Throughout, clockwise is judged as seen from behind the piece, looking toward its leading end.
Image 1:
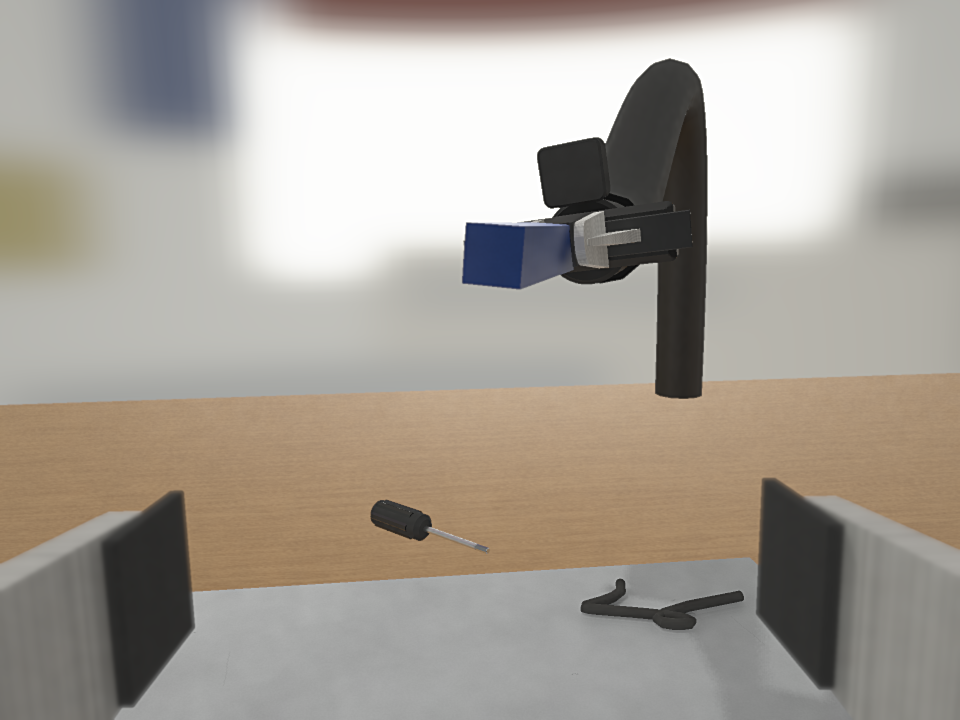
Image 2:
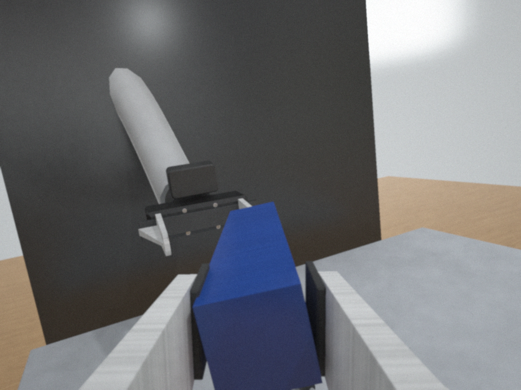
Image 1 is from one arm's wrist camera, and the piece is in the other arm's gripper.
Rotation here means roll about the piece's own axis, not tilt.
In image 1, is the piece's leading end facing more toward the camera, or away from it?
Toward

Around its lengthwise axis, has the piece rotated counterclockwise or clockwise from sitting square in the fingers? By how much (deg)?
Counterclockwise, 11.6°

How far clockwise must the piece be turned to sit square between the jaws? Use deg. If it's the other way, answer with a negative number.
11.6

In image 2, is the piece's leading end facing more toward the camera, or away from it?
Away
